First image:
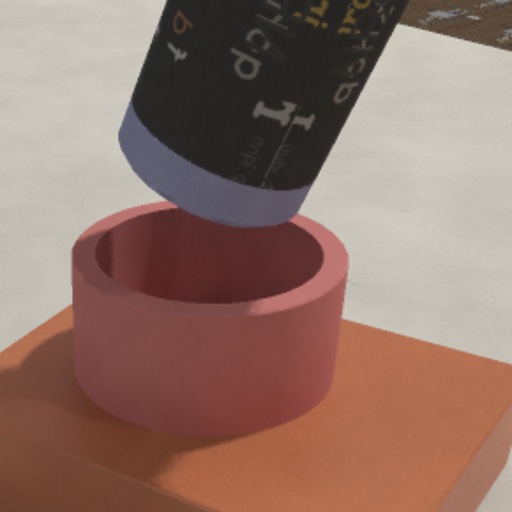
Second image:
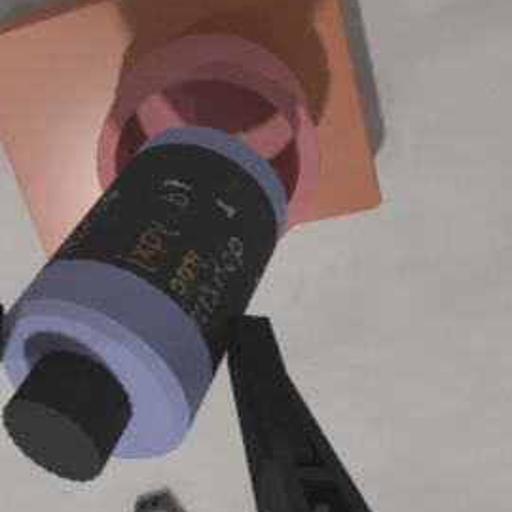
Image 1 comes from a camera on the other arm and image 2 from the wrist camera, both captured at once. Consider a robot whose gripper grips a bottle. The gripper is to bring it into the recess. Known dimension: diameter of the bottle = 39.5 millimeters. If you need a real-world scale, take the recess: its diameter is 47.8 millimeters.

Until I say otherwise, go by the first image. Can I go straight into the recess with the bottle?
No. Swing the bottle's rear end 20° to the left and 6° away from the viewer, pivoting on its leading end. Then slide it straight in.
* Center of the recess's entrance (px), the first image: [208, 250]
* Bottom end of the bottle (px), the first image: [207, 175]
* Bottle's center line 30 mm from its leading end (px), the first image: [271, 31]
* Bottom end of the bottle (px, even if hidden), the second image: [208, 192]
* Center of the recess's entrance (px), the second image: [205, 167]
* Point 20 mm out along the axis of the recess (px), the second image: [202, 200]
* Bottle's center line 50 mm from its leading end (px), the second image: [119, 332]
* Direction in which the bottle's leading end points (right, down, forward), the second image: [0.47, -0.54, 0.70]
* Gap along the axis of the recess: 1.60 cm
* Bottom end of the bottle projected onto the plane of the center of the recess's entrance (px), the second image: [209, 166]
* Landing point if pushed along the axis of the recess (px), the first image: [203, 249]
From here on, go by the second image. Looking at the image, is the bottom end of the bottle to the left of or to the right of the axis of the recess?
Right
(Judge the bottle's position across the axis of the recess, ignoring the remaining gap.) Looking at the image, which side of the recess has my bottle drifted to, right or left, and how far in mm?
Right, 1.2 mm
